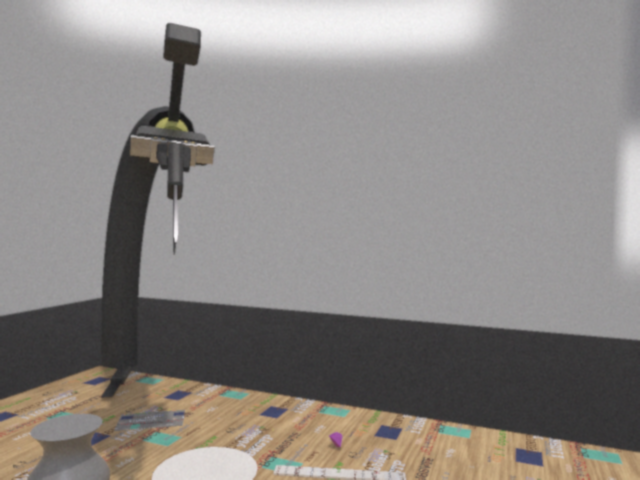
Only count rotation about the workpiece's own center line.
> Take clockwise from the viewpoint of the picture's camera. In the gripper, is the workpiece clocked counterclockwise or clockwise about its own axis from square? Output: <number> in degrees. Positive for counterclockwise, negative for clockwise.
0
